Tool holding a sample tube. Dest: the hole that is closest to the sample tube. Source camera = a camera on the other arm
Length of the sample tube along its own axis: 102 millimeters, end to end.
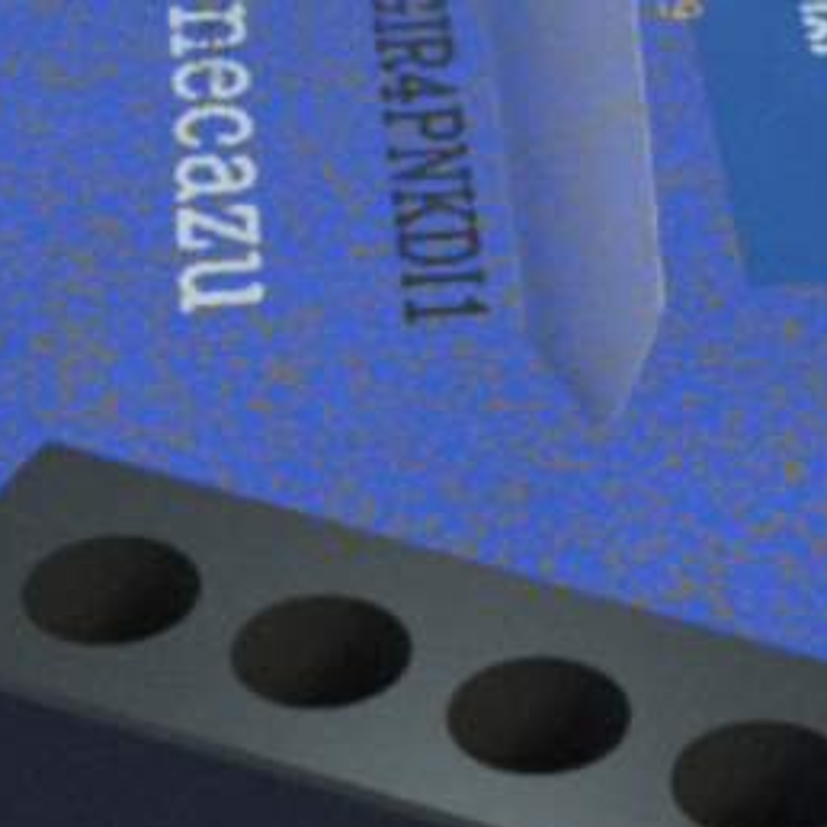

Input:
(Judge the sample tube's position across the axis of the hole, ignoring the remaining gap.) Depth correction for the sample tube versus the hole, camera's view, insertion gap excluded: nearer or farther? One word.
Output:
nearer
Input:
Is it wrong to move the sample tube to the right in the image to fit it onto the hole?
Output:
Yes
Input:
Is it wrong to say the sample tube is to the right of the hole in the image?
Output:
No
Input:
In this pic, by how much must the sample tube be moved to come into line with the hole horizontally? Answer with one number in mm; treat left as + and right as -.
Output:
+4.6 mm
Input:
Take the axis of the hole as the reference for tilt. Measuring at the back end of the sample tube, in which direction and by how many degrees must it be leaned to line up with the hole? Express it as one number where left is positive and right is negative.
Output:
-4°
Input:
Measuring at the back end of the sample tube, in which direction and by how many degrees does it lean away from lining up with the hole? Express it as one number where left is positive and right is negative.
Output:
+4°
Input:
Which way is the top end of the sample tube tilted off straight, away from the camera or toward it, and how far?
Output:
Toward the camera, 3 degrees
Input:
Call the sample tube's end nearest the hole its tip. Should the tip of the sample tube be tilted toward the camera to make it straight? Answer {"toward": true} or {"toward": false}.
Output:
{"toward": true}
